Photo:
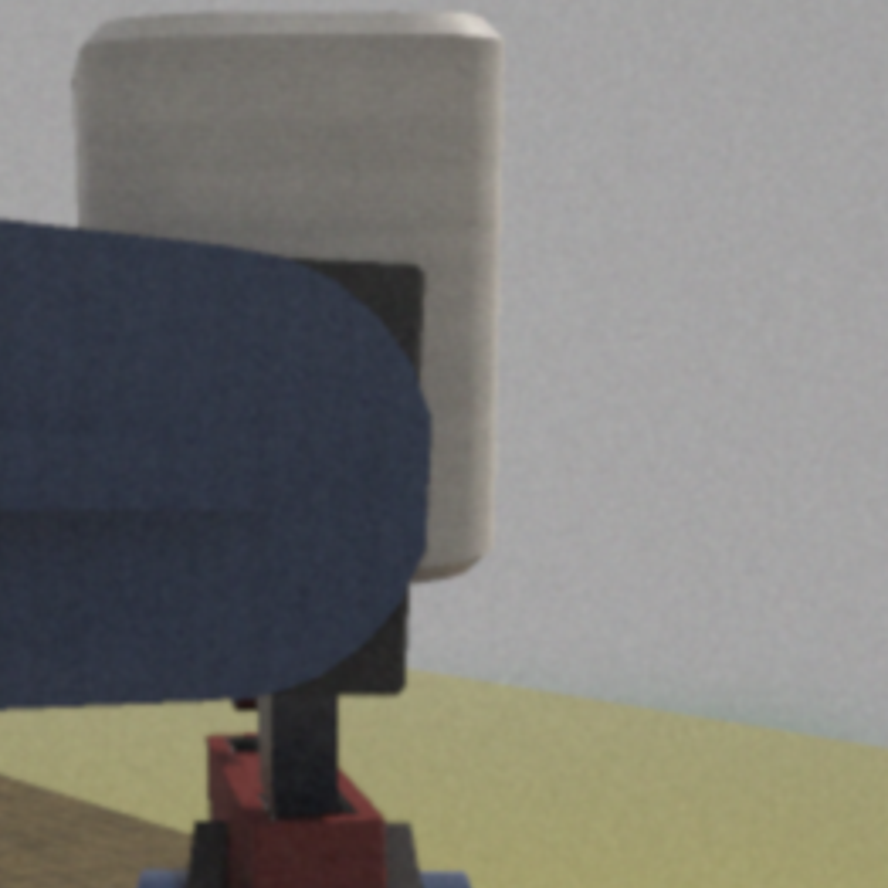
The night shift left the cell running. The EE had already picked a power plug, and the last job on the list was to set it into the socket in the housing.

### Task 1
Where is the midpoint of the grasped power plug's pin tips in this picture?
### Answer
[274, 747]

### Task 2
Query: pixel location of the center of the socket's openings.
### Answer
[283, 771]

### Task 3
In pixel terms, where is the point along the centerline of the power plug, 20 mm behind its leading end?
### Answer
[269, 452]

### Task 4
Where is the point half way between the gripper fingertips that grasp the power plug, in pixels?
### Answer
[342, 479]

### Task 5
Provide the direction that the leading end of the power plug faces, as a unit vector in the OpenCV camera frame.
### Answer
[0.02, 0.96, 0.27]

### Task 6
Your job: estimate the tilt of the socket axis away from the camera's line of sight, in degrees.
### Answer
78.9

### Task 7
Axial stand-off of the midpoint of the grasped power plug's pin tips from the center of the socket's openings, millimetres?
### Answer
2.1 mm

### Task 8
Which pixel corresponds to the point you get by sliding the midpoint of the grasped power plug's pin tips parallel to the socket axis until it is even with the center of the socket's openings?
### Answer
[275, 778]

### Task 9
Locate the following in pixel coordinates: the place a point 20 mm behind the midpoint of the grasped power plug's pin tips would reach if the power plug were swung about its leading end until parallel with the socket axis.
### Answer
[266, 448]

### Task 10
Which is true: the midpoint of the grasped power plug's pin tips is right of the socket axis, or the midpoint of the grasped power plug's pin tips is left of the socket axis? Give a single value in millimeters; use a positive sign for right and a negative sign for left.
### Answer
-0.6

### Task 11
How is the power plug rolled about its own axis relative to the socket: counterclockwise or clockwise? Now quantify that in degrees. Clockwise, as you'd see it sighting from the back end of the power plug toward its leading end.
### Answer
0.0°

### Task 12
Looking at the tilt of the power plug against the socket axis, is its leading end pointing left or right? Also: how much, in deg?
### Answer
0.6° left

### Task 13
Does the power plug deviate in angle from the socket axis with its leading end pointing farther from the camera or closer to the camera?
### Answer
Farther
